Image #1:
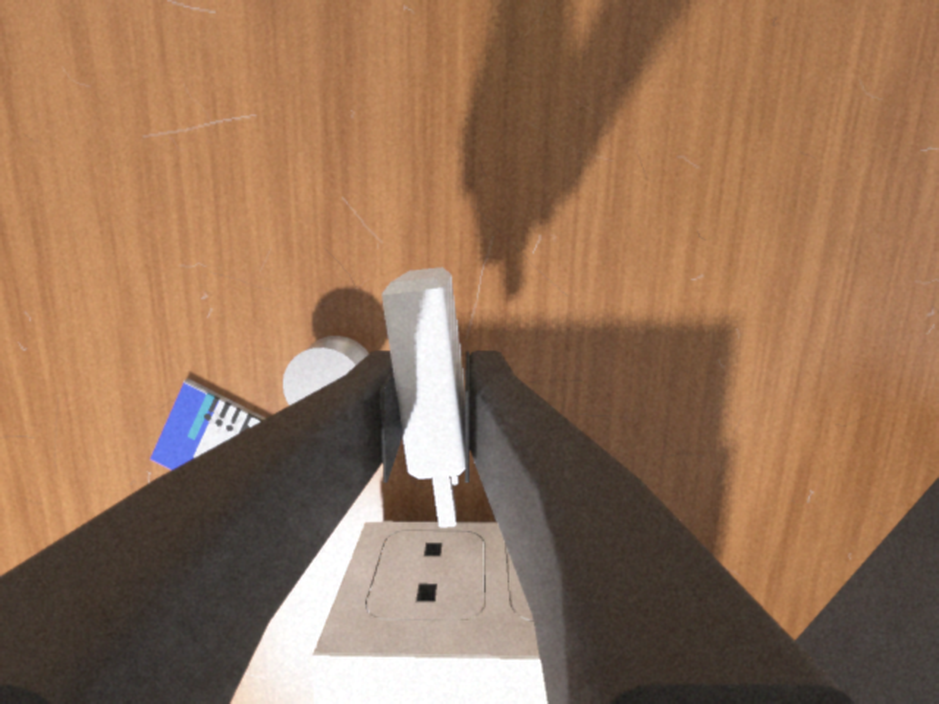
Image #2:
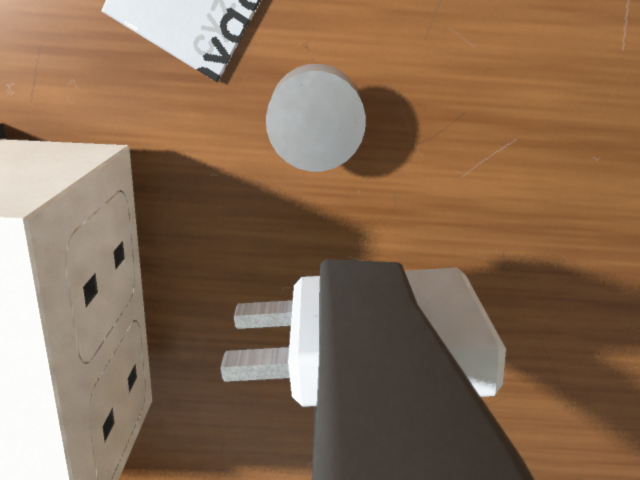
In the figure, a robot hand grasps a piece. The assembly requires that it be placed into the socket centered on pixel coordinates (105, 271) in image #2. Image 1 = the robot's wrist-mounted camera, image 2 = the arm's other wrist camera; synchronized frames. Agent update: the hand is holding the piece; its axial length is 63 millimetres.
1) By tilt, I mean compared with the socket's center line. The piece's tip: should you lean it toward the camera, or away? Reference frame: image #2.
toward
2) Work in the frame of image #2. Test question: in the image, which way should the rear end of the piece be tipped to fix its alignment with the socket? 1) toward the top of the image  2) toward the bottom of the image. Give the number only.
2
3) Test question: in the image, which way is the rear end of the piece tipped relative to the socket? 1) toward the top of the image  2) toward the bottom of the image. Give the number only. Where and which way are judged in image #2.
1
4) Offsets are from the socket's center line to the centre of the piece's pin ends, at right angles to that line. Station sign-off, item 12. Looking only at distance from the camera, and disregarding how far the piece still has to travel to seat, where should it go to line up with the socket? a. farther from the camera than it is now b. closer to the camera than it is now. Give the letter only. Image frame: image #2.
a
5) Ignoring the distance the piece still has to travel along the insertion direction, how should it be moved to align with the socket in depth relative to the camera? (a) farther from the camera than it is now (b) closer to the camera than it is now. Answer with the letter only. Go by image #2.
a
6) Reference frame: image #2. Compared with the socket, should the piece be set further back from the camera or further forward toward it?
Further back
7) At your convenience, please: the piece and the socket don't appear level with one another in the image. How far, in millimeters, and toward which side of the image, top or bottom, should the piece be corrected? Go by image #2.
Toward the top, 16 mm
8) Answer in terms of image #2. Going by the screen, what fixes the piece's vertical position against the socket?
Bring it higher
